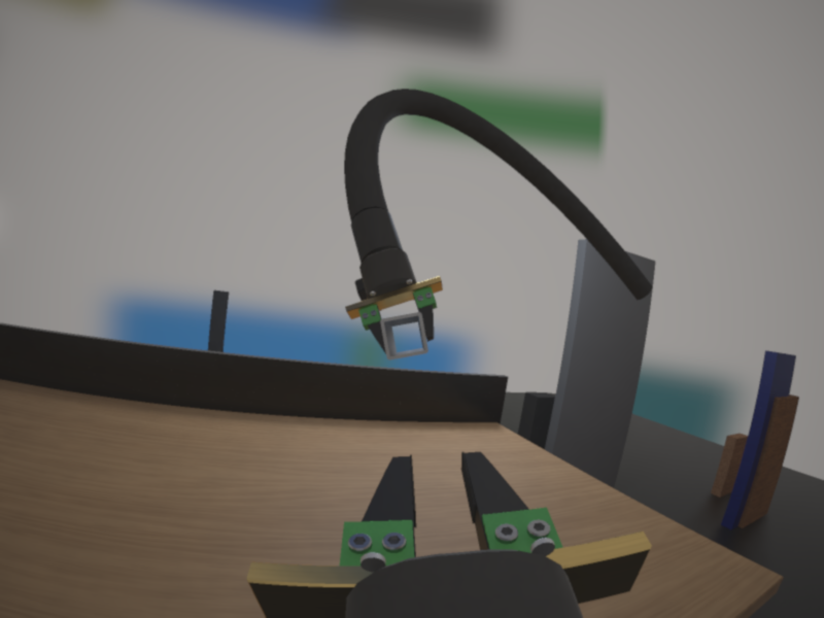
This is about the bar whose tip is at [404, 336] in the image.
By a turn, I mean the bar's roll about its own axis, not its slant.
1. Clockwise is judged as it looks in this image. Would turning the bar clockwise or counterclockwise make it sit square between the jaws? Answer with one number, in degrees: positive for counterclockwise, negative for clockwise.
8
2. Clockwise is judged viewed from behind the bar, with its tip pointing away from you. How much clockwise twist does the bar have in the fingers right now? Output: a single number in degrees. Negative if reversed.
-8
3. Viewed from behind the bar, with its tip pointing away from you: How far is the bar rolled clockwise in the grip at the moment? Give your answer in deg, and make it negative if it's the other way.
-8
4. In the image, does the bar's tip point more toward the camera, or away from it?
Toward
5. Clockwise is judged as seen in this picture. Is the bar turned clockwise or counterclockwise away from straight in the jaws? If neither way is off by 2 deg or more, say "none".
Clockwise
